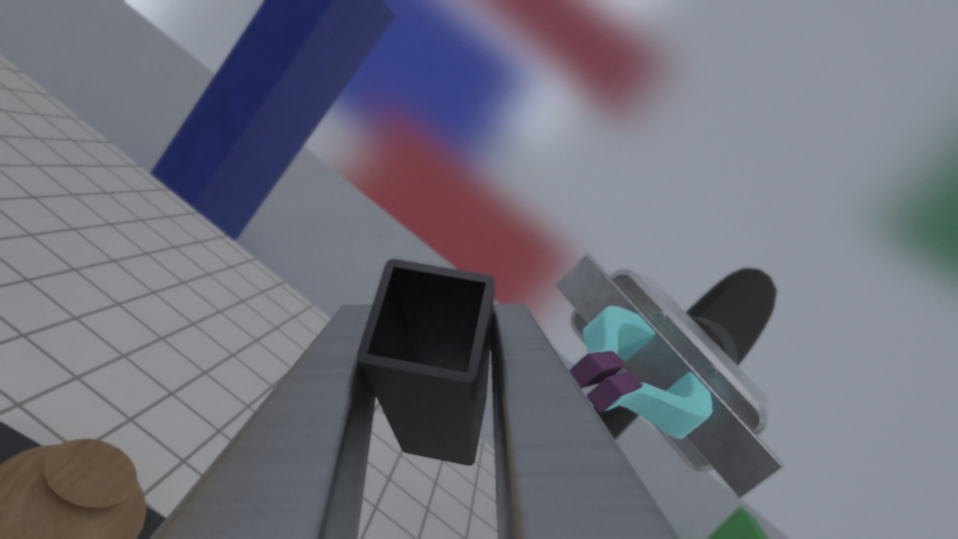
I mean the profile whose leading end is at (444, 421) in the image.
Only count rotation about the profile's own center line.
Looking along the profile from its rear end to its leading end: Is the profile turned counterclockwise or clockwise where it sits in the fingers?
clockwise
